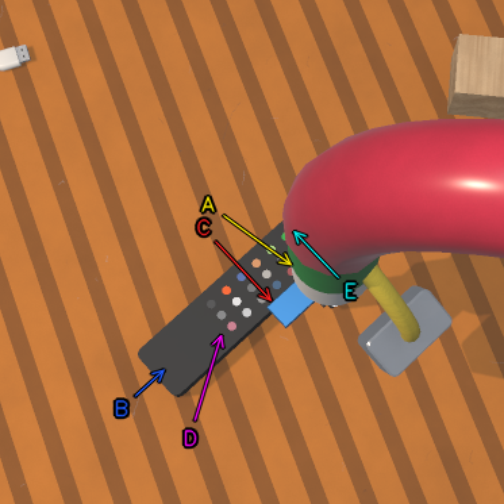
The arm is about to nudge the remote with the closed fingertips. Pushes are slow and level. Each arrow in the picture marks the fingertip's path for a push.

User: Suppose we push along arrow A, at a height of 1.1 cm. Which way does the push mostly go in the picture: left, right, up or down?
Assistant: right

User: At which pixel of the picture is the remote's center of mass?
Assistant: [241, 300]

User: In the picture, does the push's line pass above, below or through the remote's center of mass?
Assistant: Above it

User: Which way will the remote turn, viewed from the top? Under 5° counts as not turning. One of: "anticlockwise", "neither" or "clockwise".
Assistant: clockwise
